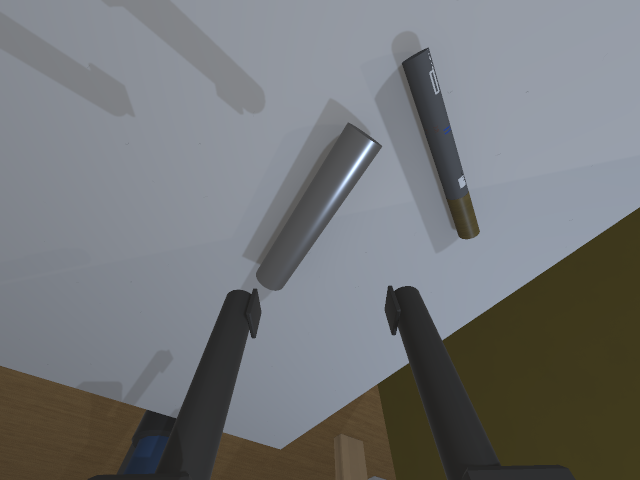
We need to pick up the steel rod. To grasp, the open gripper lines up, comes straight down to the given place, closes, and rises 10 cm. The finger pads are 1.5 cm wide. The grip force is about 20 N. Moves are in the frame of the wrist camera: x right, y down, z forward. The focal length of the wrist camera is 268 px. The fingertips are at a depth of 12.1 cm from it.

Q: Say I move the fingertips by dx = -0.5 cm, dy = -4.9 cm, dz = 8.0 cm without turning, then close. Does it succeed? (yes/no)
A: no

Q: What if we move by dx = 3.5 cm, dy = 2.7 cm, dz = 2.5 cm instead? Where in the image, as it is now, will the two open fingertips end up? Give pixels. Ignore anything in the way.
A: [334, 340] and [439, 337]

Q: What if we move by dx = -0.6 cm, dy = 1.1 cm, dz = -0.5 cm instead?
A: [243, 327] and [375, 324]

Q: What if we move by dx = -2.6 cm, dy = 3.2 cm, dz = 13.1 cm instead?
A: [263, 302] and [324, 301]
